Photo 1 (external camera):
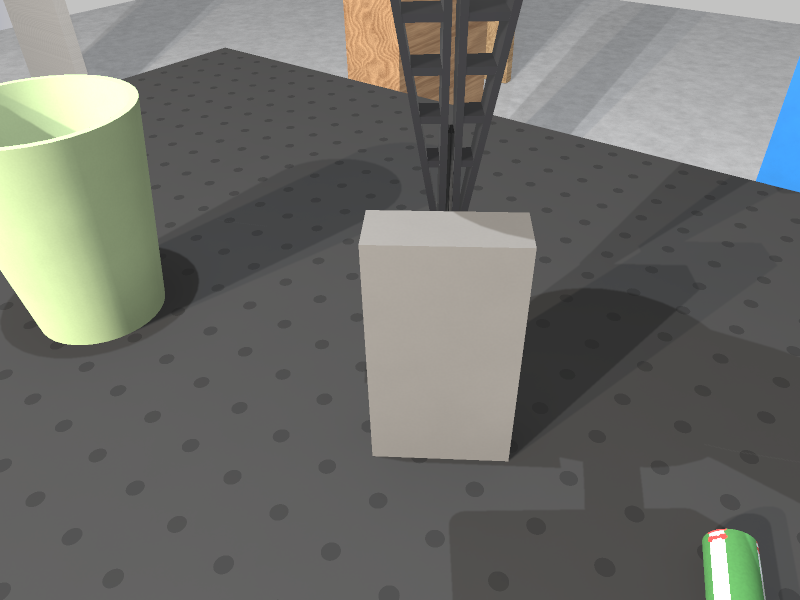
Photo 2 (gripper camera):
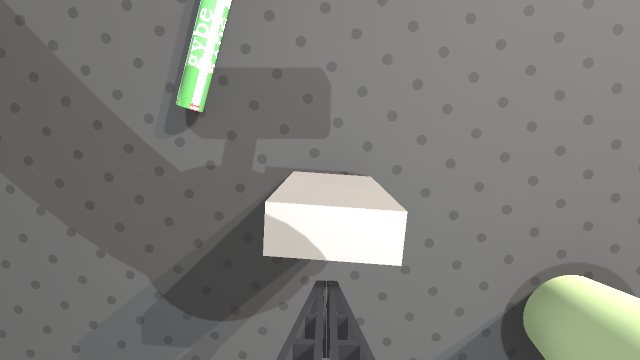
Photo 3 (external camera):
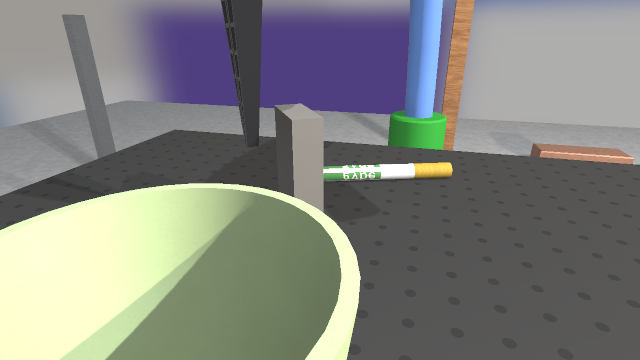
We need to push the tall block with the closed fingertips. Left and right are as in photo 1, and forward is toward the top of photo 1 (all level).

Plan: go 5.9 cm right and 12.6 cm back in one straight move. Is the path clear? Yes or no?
No
